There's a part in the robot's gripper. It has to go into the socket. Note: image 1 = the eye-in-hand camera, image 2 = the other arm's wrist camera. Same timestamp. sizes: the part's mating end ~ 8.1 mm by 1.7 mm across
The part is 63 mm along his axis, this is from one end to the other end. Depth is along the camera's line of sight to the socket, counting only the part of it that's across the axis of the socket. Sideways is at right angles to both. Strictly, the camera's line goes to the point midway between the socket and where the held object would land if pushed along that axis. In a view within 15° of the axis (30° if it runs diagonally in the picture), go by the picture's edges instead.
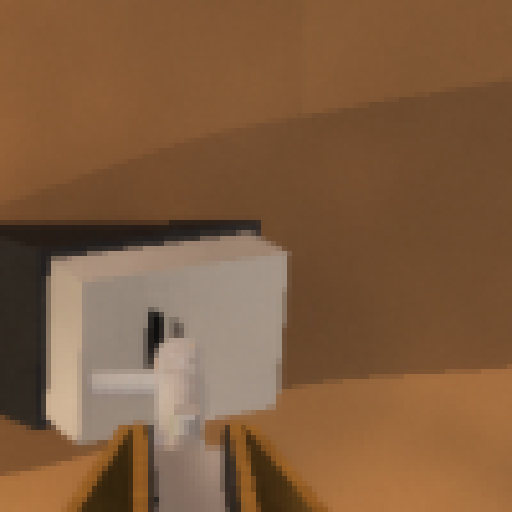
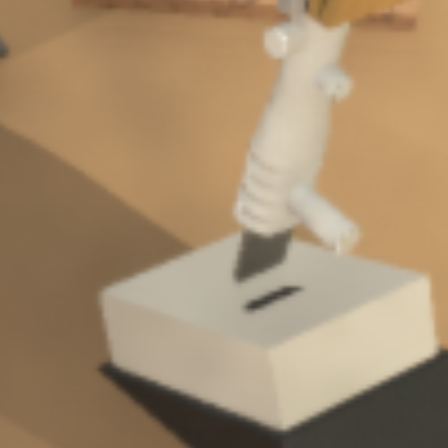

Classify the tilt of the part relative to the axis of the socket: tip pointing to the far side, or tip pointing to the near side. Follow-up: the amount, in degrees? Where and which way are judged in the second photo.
Far side, 22°
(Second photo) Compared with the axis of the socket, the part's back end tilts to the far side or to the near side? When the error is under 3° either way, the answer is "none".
Near side
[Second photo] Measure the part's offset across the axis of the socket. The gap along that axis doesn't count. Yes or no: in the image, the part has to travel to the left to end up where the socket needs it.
No
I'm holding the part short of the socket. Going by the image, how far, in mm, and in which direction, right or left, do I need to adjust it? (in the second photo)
1.3 mm, right
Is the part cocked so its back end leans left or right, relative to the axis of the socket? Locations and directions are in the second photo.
Right
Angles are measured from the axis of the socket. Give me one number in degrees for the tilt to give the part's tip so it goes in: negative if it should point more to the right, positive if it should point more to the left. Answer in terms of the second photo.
-18°
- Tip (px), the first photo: x=177, y=342
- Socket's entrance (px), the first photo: x=154, y=338
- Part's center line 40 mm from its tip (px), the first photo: x=186, y=476
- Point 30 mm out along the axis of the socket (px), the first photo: x=268, y=417
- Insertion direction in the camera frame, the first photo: [-0.47, -0.30, 0.83]
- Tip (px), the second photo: x=255, y=269
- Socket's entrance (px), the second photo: x=271, y=297
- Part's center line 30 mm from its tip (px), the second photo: x=308, y=67
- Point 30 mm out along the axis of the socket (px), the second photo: x=233, y=57
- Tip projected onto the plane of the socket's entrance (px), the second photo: x=260, y=296
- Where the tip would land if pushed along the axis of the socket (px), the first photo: x=165, y=334
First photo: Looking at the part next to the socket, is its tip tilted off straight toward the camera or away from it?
Its tip is tilted off away from the camera.
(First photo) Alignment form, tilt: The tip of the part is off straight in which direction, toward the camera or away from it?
The tip is off straight by 22° away from the camera.
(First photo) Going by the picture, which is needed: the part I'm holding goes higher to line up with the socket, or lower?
lower
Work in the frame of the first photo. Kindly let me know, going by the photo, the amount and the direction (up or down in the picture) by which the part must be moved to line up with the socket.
Down, 1.4 mm
